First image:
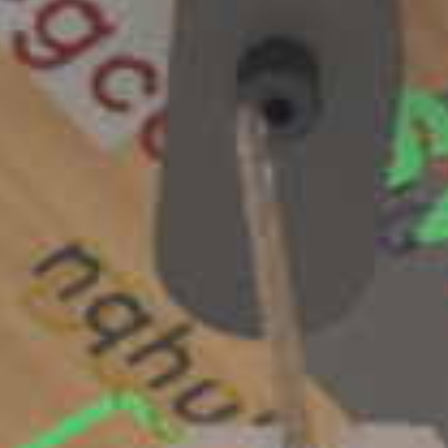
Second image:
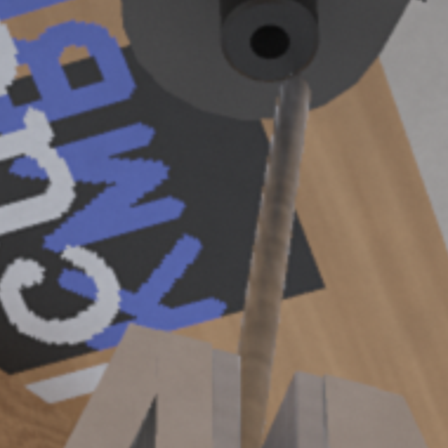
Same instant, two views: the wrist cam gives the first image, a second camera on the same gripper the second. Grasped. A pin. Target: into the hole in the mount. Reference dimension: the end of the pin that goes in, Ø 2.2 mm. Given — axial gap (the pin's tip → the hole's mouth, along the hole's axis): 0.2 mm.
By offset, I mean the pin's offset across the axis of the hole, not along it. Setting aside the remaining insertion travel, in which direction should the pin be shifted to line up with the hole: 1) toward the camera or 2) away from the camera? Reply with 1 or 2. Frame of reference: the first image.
2

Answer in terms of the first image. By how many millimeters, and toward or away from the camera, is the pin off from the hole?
1.3 mm toward the camera.

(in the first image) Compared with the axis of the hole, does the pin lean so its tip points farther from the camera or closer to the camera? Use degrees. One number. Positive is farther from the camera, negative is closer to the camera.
2

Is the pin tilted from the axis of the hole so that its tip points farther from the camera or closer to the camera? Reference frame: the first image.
Farther

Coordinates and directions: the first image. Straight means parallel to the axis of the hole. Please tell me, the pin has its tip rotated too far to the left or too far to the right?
Too far to the left.
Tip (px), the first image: [245, 98]
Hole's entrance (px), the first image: [277, 111]
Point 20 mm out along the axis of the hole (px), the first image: [273, 262]
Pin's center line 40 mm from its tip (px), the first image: [292, 416]
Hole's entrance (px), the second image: [269, 42]
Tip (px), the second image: [298, 69]
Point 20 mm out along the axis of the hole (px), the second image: [277, 201]
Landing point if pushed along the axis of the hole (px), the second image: [298, 68]
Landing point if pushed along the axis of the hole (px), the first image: [246, 96]

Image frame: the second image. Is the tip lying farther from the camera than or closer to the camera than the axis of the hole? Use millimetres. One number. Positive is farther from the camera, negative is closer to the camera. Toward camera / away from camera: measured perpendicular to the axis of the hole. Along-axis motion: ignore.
2.2

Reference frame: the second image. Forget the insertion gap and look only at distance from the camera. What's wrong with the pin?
Too far from the camera.
